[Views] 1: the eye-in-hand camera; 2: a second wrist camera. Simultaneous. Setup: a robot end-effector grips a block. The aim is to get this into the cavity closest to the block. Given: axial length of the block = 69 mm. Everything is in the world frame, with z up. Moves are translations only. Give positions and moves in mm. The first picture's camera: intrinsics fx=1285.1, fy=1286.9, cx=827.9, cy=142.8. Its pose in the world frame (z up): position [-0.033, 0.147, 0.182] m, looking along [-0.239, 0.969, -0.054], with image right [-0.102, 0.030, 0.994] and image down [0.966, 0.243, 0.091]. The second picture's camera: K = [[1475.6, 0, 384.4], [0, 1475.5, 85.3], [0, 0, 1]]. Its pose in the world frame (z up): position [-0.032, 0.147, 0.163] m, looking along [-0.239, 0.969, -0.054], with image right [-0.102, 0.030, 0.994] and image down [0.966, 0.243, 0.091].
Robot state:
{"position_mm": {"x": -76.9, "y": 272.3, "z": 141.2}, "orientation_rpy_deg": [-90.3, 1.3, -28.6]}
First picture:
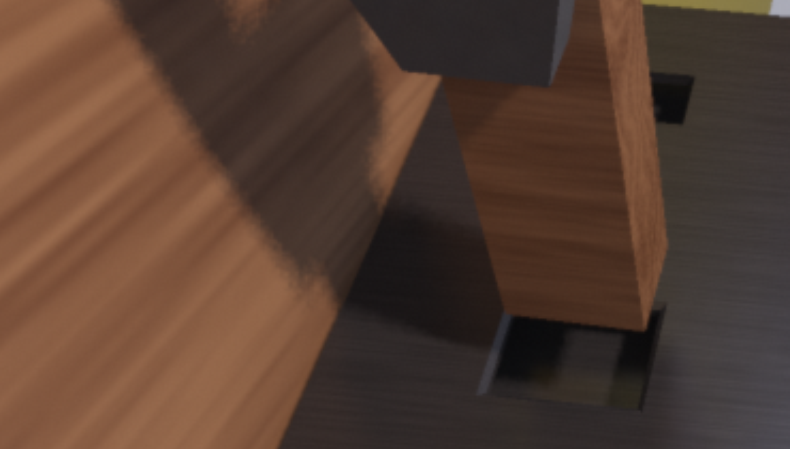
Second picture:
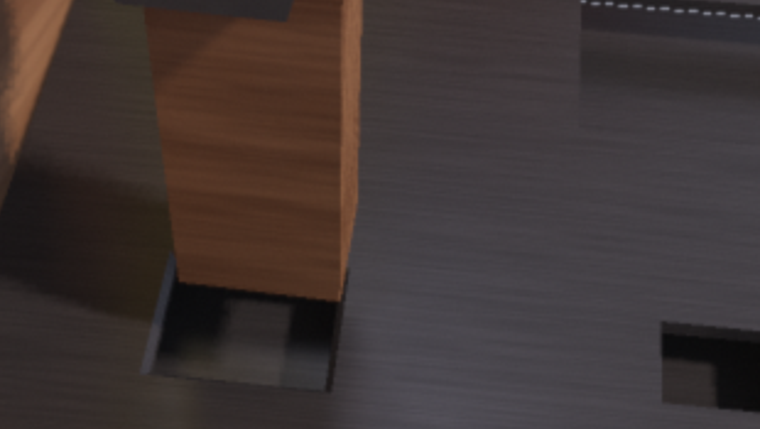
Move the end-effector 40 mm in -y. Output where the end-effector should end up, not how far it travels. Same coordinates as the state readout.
{"x": -76.9, "y": 232.3, "z": 141.2}
